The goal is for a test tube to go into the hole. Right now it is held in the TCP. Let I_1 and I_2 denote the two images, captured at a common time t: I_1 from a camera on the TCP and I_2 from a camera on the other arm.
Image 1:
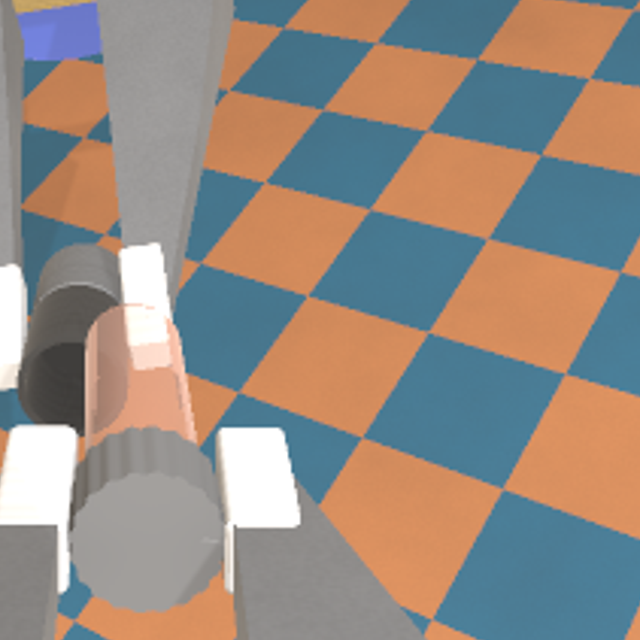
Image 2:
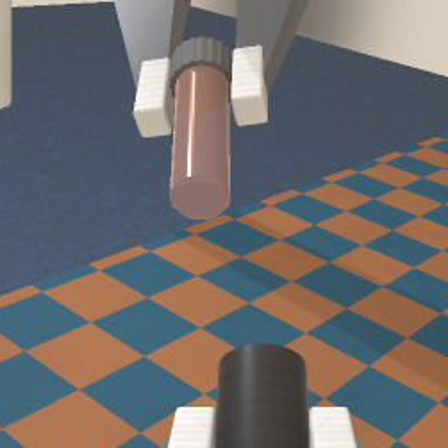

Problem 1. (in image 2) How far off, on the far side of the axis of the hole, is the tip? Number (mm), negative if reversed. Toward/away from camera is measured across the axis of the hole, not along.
-17.7
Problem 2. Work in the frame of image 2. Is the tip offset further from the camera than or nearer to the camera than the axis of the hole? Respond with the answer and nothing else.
Nearer
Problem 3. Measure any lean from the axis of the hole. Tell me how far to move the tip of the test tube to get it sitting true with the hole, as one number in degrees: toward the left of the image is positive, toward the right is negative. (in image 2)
2°
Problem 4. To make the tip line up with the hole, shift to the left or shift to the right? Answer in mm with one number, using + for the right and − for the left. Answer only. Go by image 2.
14.2
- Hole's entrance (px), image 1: (72, 386)
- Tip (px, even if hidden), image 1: (133, 344)
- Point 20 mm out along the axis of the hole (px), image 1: (65, 444)
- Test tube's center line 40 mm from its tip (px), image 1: (144, 493)
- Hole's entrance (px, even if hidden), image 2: (262, 368)
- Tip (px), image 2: (200, 200)
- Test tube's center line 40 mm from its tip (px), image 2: (202, 87)
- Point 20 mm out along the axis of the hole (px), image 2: (262, 291)
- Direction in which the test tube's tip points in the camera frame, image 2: [0.04, 0.73, -0.68]
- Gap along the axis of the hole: 30.2 mm
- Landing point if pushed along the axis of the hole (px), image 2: (191, 316)
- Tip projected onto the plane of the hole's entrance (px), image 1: (135, 269)
